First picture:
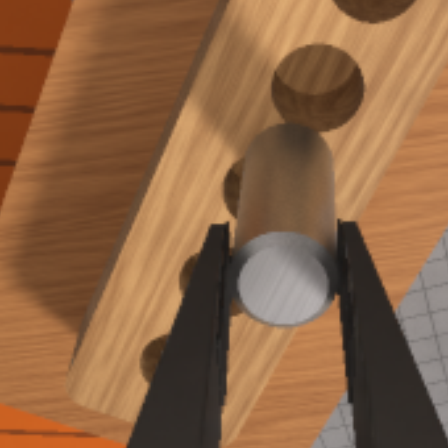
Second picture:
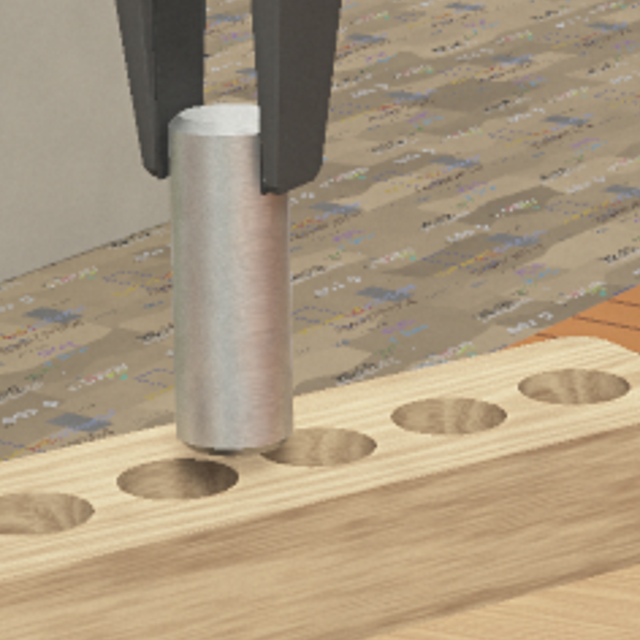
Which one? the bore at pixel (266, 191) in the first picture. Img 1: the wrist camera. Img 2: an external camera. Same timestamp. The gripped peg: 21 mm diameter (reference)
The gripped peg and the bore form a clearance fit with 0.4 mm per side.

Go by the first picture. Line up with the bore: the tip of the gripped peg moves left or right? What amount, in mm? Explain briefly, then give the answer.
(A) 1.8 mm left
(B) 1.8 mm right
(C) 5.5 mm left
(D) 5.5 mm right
Tip at (289, 162), bore at (266, 191)
Gap along the axis ≈ 4.6 mm
Pushed straight in, it lands at (288, 153)
Its miss has a component of 22.8 px right
Scale that way ≈ 4.11 px/mm
Offset = 22.8 / 4.11 = 5.5 mm
=> C

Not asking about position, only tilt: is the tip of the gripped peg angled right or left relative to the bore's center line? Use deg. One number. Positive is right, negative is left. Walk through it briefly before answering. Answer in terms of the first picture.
Tip at (289, 162)
50 mm back along its center line: (284, 261)
If it were straight, that would be at (292, 271)
The difference has a component of 8.1 px left
At about 5.07 px/mm, that's 8.1 / 5.07 = 1.6 mm
Its tail end leans asin(1.6 / 50) = 2° that way, so its tip points right
=> 2

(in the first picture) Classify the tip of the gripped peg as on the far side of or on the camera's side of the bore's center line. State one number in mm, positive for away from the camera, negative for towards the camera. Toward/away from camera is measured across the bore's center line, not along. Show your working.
The first picture: tip at (289, 162), bore at (266, 191)
The second picture: tip at (235, 442), bore at (177, 479)
Let g be the gap along the axis, d the offset away from the first picture's camera, and s the offset to the right in the first picture
s ≈ 5.5 mm
In the first picture it looks -7.0 mm out along the axis: 0.45 g + 0.89 d - 0.02 s = -7.0
In the second picture it looks 6.0 mm out along the axis: 0.94 g - 0.28 d - 0.2 s = 6.0
Solving: g = 4.6 mm, d = -10.0 mm
=> -10.0

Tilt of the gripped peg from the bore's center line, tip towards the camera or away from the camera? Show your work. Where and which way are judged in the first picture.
If it were straight, the gripped peg would be seen about 25° from end-on
It's seen about 23° from end-on
Its tail end leans 25 - 23 = 2° towards the camera, so its tip points away from the camera
=> Away
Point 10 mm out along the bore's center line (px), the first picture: (266, 210)
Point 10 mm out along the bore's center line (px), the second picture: (176, 425)
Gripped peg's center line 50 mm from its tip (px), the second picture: (229, 168)
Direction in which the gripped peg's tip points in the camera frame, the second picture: [0.01, 0.99, 0.16]
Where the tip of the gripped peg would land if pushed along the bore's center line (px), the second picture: (235, 467)

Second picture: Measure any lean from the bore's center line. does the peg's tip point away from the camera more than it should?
no

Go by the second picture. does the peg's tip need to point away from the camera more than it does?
yes
